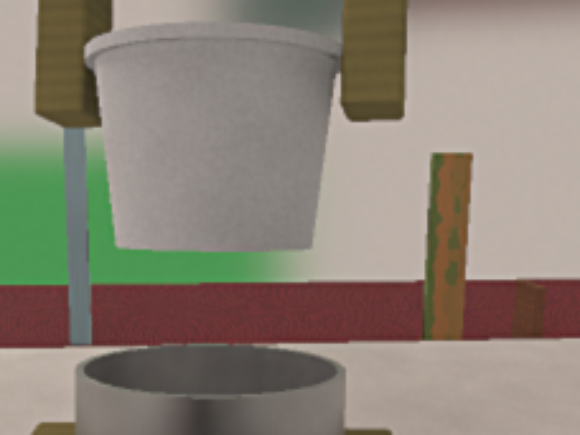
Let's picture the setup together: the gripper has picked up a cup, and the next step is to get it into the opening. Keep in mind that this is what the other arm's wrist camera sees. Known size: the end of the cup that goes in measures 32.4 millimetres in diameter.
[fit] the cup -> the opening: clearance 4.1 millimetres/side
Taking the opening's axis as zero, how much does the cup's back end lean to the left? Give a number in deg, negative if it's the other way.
0
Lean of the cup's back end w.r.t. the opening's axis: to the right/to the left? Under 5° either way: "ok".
ok
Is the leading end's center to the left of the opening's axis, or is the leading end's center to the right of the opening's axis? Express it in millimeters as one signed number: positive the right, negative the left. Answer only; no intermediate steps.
0
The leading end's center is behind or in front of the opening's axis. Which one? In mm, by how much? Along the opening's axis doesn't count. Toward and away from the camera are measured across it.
Behind, 5 mm
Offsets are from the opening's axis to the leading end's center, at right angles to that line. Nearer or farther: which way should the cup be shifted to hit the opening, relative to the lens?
Nearer
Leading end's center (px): [214, 247]
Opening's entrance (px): [211, 366]
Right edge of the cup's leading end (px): [311, 247]
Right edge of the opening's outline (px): [336, 366]
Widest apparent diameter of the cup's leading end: 195 px
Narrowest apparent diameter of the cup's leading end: 8 px
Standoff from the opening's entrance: 19 mm
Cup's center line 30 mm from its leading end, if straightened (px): [216, 64]
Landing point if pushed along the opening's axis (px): [213, 359]
